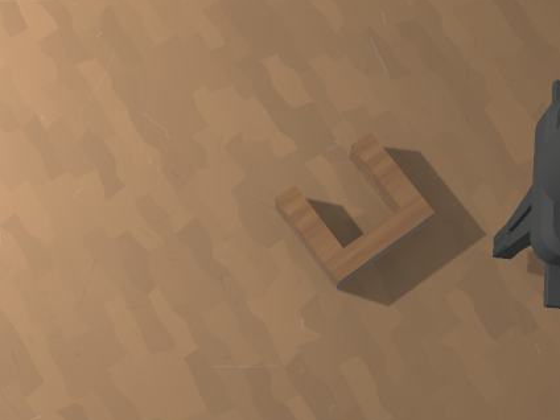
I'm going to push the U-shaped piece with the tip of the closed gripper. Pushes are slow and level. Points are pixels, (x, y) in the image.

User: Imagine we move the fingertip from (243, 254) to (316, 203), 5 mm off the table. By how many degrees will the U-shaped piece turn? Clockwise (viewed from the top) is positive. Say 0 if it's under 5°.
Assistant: 22
